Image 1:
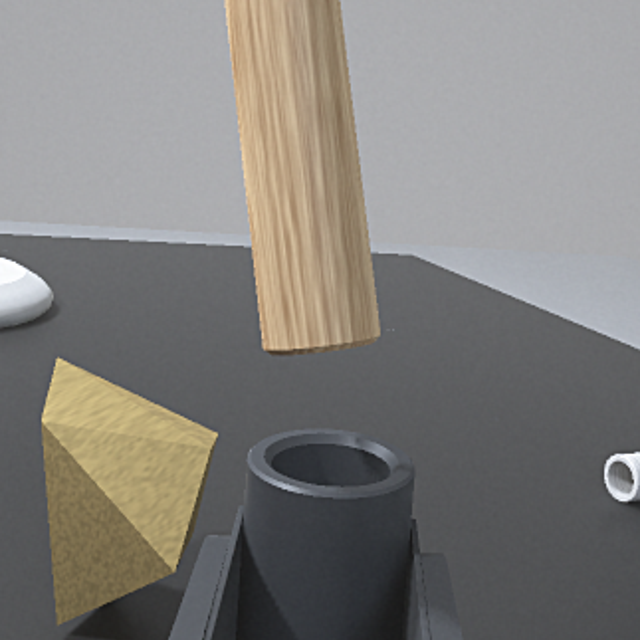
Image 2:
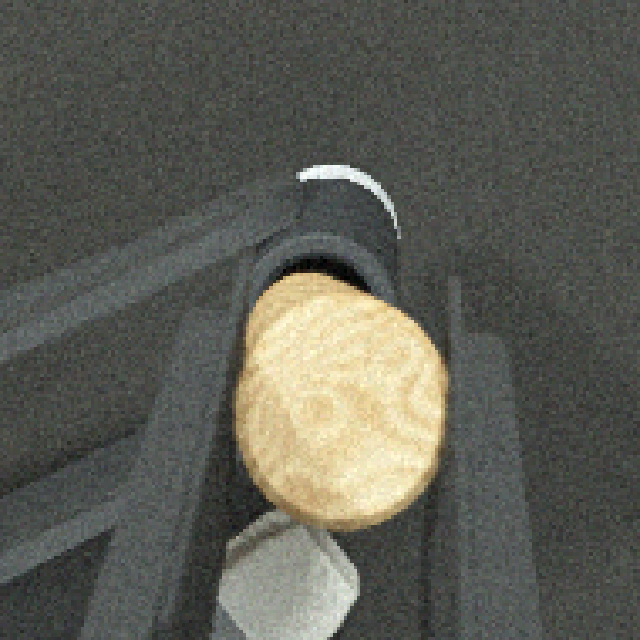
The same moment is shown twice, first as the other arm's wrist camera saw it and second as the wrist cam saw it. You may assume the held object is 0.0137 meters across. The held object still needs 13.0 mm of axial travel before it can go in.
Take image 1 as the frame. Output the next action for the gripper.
Swing the held object's tail end 11° to the right and 11° toward the viewer, pivoting on its leading end. Move the held object 1.9 mm to the right. Then push it straight in.
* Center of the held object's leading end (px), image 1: [322, 347]
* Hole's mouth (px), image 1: [331, 458]
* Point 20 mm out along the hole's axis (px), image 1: [343, 289]
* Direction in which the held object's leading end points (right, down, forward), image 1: [0.12, 0.99, -0.09]
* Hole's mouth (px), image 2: [318, 317]
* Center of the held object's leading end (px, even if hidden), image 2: [307, 336]
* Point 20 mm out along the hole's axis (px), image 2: [309, 374]
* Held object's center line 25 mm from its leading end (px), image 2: [314, 350]
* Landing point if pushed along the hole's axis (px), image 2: [313, 301]
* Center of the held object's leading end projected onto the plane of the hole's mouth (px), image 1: [315, 456]
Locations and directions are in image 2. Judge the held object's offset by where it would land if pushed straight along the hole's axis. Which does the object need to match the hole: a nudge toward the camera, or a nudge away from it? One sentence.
It needs a nudge away from the camera.
